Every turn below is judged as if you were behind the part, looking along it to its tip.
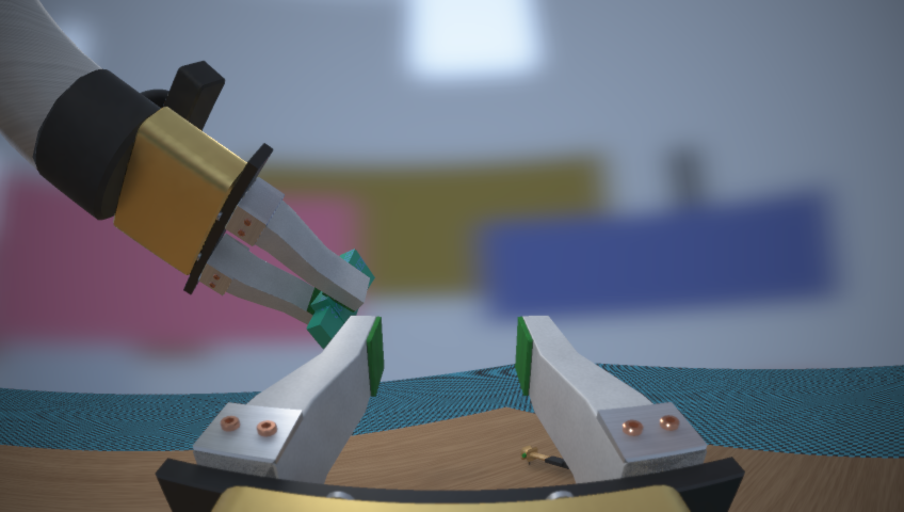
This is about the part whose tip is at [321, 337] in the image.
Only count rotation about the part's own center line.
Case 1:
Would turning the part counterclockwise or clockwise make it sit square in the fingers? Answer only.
clockwise
